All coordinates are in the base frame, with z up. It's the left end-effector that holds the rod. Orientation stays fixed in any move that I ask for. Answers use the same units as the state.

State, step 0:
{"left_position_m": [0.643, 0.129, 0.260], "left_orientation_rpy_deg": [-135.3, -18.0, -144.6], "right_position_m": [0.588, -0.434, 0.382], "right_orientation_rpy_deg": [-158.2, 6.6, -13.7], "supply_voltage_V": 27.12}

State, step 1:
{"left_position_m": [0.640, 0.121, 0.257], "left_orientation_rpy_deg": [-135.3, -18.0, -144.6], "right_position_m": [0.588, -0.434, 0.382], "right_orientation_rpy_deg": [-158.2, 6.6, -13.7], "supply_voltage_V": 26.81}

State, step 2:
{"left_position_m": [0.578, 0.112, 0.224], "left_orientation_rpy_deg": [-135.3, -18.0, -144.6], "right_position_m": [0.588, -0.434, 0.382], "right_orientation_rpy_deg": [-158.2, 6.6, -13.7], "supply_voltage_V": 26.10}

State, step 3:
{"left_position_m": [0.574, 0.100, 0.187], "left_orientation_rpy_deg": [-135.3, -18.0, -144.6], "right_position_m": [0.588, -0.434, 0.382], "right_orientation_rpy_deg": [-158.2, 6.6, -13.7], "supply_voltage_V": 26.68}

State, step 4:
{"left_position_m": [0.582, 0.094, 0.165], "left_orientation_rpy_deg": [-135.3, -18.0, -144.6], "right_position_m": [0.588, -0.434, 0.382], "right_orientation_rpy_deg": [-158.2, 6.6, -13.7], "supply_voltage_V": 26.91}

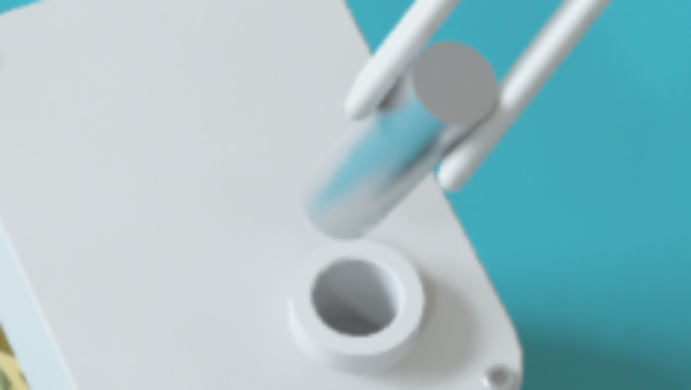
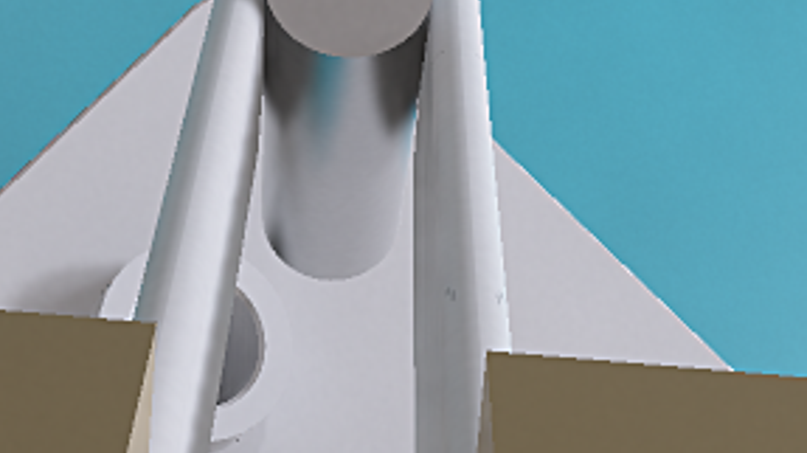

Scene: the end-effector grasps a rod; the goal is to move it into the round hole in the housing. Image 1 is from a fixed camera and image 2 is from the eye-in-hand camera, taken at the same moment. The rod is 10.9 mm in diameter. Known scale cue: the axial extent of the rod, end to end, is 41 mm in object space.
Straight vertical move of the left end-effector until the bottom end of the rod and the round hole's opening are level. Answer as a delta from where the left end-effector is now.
[0.000, 0.000, -0.026]
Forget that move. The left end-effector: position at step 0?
[0.643, 0.129, 0.260]
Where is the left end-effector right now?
[0.582, 0.094, 0.165]
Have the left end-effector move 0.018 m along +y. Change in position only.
[0.000, 0.018, 0.000]
